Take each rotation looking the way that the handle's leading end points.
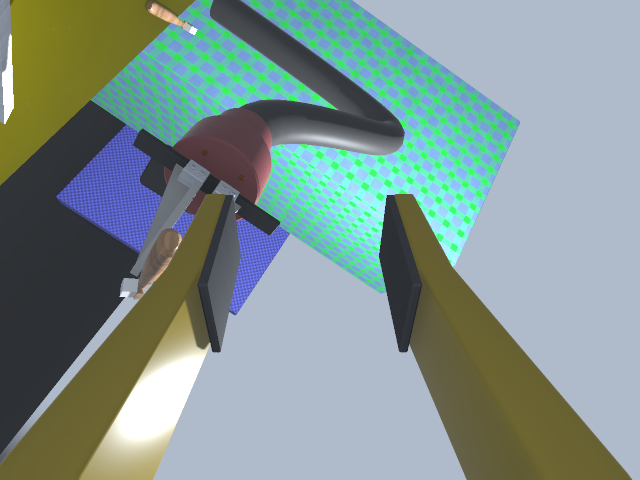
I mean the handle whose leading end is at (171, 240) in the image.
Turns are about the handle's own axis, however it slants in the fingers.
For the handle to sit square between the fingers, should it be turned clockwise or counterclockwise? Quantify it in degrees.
Counterclockwise, 27°
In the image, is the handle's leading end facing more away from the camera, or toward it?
Toward
